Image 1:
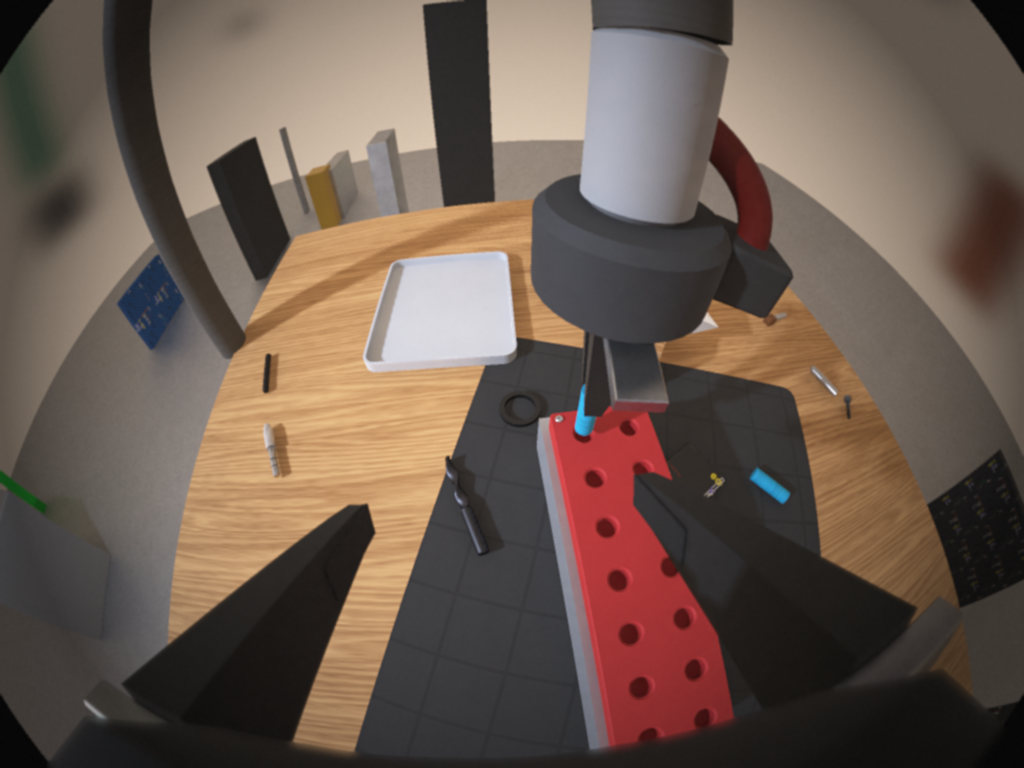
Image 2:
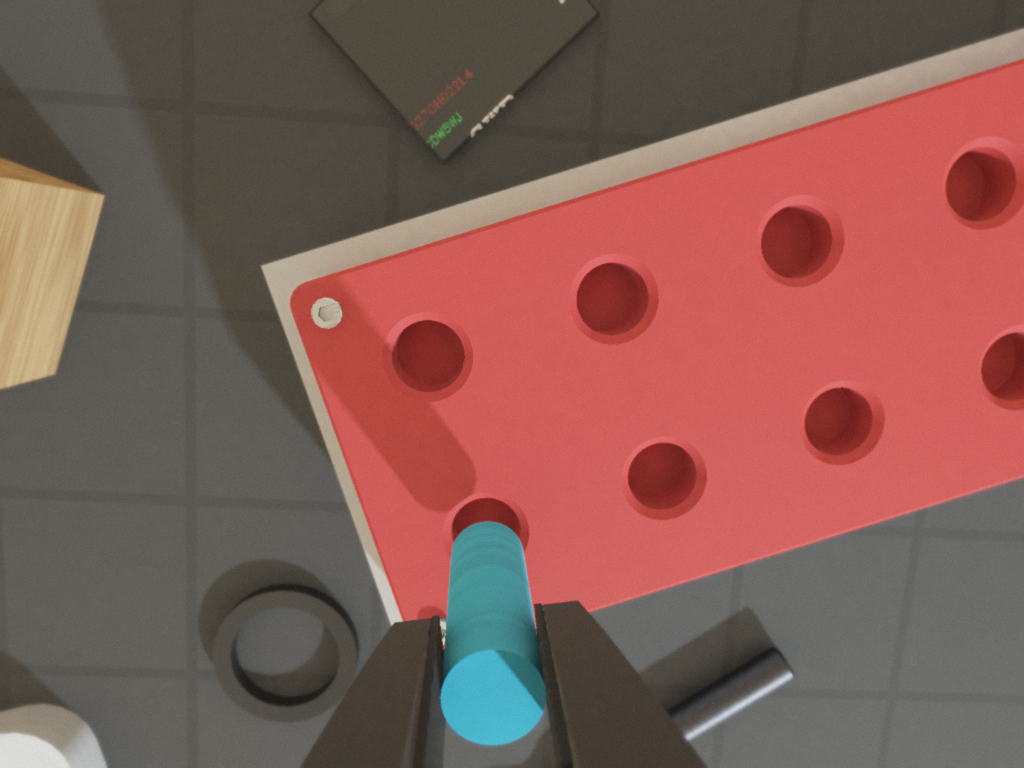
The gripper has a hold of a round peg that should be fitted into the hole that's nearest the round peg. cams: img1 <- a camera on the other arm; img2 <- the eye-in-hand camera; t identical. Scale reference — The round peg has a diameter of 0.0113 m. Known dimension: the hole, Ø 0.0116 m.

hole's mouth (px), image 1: (583, 433)
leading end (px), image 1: (584, 427)
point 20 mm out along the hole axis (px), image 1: (588, 415)
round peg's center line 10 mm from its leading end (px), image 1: (586, 418)
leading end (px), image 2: (487, 555)
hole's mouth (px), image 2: (486, 534)
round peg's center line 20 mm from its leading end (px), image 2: (490, 619)
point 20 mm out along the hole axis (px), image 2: (488, 586)
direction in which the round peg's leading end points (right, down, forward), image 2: [-0.05, -0.19, 0.98]
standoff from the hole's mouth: 7.0 mm
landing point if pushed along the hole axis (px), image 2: (486, 539)
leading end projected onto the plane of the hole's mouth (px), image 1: (582, 433)

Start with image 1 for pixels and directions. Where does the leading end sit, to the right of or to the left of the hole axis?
left

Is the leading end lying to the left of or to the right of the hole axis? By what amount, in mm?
0.9 mm left

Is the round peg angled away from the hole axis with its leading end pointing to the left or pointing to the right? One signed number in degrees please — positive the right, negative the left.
+1
